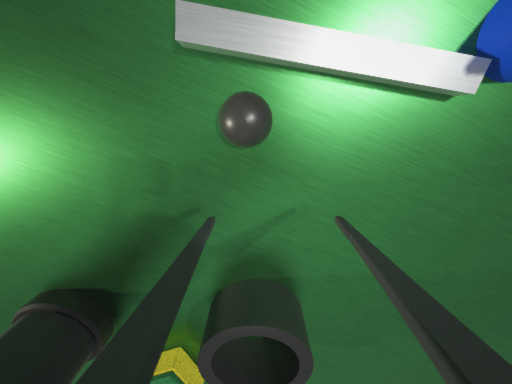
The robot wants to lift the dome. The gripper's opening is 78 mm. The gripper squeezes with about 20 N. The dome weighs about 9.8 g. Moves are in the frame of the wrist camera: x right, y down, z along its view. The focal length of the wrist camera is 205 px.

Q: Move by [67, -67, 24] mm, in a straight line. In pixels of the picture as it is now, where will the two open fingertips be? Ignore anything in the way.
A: [307, 127] and [409, 127]

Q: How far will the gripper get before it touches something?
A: About 83 mm

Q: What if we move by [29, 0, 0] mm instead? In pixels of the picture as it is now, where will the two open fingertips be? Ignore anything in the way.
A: [259, 218] and [379, 218]

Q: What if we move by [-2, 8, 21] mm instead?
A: [218, 225] and [322, 224]
